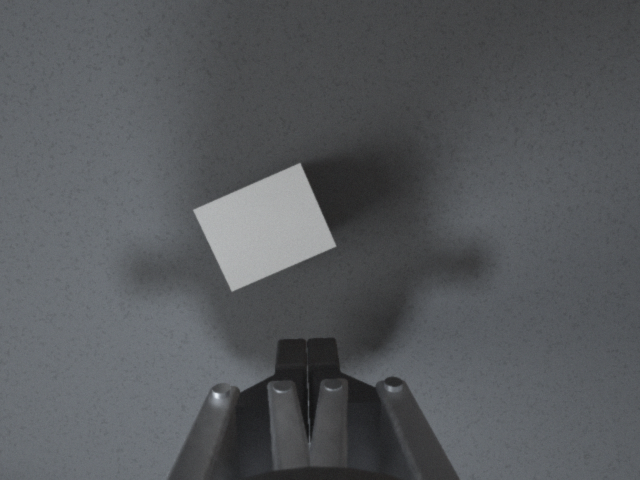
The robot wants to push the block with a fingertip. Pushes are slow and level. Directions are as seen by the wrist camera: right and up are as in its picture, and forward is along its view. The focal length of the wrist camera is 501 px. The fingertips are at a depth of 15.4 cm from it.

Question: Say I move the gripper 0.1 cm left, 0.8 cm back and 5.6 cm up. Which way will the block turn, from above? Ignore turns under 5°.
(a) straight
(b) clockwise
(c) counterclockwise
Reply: c

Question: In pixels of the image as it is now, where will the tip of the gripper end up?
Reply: (303, 191)
